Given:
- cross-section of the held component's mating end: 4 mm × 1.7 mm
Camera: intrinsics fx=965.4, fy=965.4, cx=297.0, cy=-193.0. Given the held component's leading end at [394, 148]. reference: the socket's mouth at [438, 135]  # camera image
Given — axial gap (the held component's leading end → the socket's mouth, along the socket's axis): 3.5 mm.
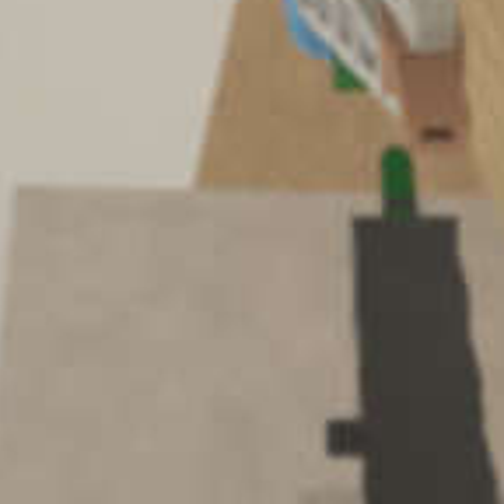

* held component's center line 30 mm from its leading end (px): [420, 422]
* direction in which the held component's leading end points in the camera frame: [0.01, -0.53, 0.85]
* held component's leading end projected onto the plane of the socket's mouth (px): [391, 128]
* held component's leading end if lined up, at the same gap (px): [442, 155]
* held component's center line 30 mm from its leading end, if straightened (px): [426, 379]

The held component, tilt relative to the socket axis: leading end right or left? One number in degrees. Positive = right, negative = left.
2

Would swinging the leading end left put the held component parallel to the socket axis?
yes

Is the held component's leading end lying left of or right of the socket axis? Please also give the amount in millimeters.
left, 5.4 mm

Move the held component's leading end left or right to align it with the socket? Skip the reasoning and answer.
right

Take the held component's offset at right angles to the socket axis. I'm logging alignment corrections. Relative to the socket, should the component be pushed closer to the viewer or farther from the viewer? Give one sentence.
It should be pushed farther from the viewer.

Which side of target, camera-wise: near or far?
Near.

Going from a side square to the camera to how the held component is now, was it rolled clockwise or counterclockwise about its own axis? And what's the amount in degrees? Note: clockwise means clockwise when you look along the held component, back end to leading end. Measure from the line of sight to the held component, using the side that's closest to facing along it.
Hard to tell from this view: probably between 23° clockwise and 8° counterclockwise. A closer look or another angle would help.

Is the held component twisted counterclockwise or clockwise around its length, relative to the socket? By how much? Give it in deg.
Can't tell exactly from this view: probably between 23° clockwise and 8° counterclockwise. A closer look or another angle would help.

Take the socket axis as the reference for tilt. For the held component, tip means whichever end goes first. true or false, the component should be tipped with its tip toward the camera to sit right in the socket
false

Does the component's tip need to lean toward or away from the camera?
It needs to lean away from the camera.
